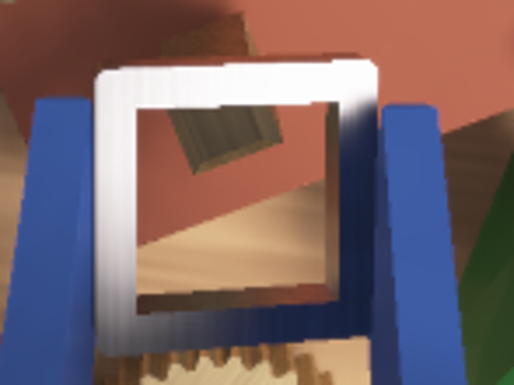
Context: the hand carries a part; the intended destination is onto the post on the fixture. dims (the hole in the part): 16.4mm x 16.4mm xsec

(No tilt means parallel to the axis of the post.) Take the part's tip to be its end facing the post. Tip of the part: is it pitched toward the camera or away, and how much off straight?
Away, 7.2°
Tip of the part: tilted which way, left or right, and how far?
8.9° to the left
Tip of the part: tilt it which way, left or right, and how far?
8.9° to the right
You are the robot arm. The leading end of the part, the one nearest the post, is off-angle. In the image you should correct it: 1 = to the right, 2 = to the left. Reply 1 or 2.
1
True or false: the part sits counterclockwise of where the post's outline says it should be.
False.
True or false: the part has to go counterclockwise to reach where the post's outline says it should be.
True.
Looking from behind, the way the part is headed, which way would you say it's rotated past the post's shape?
Clockwise.
